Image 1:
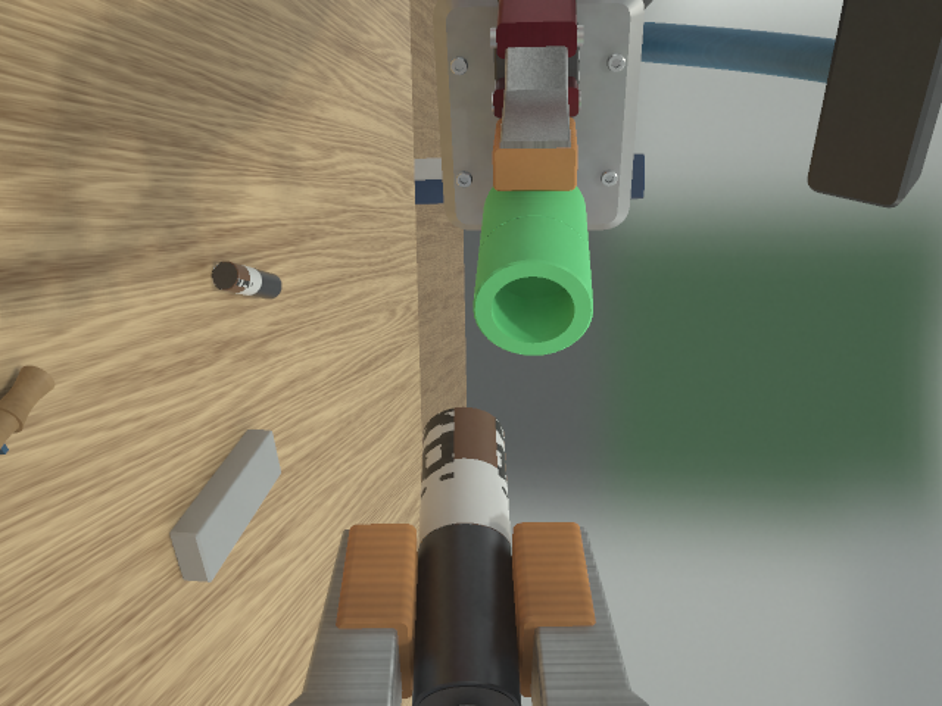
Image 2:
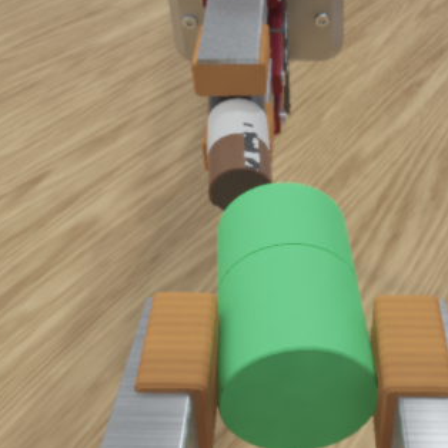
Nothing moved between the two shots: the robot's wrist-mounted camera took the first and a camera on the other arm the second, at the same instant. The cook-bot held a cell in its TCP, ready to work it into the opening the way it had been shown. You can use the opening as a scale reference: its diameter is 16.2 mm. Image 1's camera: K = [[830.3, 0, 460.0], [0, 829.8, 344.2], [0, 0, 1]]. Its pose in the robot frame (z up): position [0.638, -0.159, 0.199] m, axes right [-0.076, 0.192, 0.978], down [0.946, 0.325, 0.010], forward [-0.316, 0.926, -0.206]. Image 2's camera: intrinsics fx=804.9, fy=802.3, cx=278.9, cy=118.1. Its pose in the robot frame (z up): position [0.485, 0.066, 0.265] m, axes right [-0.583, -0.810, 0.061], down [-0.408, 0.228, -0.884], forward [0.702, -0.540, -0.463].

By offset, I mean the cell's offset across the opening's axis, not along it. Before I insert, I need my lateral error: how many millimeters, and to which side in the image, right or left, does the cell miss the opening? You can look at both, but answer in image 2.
7.5 mm, left

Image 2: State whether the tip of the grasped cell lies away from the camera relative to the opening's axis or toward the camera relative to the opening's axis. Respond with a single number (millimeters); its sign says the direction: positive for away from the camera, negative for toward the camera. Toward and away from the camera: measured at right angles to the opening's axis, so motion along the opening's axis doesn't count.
11.6

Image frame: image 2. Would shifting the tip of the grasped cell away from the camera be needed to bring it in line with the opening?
no

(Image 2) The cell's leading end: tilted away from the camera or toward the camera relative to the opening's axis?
away

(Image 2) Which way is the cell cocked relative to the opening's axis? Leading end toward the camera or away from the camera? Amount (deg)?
away, 5°
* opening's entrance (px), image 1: (532, 310)
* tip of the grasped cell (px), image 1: (463, 434)
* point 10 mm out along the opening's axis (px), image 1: (532, 343)
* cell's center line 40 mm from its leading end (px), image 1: (465, 641)
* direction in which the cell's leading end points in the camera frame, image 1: [-0.01, -0.64, 0.77]
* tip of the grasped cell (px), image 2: (240, 193)
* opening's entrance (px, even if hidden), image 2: (281, 232)
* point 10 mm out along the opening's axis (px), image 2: (277, 197)
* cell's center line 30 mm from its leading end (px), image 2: (236, 110)
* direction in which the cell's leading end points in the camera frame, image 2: [0.07, 0.61, -0.79]
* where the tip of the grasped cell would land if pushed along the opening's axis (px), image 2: (244, 281)
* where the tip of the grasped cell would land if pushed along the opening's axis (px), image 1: (473, 338)

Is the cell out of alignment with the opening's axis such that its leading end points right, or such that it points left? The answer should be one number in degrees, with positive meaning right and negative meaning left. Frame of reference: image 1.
-5

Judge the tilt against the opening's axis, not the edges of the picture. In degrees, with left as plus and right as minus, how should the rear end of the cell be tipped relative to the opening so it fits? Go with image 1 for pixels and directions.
+5°
